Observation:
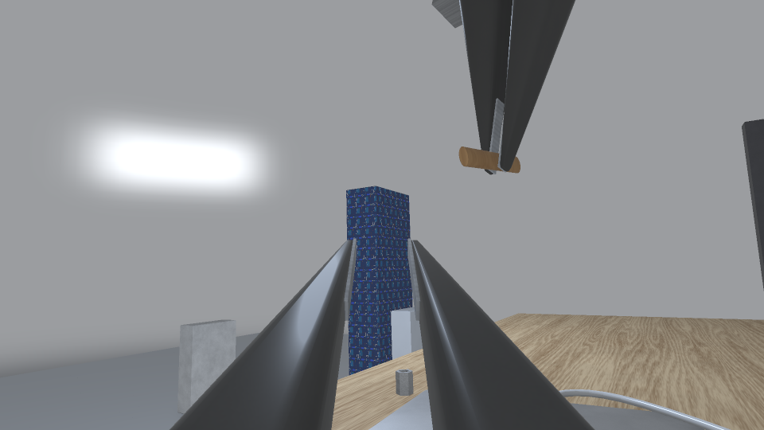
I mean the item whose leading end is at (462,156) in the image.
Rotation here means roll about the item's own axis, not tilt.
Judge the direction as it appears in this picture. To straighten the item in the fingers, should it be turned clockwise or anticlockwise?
clockwise
